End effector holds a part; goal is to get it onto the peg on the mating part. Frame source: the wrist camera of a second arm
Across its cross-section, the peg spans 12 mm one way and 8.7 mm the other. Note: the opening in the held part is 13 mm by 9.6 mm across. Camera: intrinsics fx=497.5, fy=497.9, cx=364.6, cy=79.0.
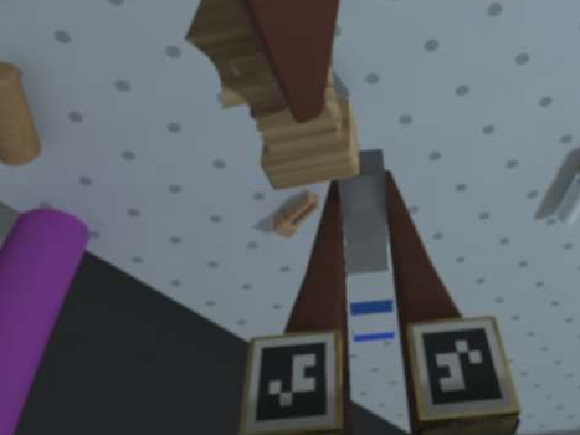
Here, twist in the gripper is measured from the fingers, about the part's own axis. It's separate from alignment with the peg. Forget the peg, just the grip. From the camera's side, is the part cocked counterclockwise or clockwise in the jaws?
clockwise

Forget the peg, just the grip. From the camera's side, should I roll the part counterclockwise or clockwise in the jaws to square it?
counterclockwise

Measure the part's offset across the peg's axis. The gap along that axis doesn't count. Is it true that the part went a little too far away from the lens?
Yes

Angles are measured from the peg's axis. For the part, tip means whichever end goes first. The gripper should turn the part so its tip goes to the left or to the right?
So the tip goes to the left.

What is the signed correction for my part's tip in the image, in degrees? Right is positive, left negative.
-10°

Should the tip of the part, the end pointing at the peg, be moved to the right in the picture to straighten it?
No

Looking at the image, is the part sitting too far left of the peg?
Yes

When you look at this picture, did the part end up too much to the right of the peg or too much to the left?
left
